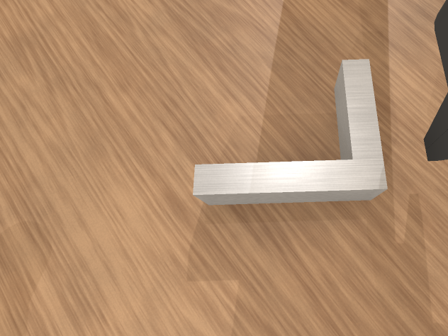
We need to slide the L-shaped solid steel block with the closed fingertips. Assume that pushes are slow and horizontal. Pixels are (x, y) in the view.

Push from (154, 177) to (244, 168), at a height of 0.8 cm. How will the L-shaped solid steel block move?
It slides along with almost no turn.
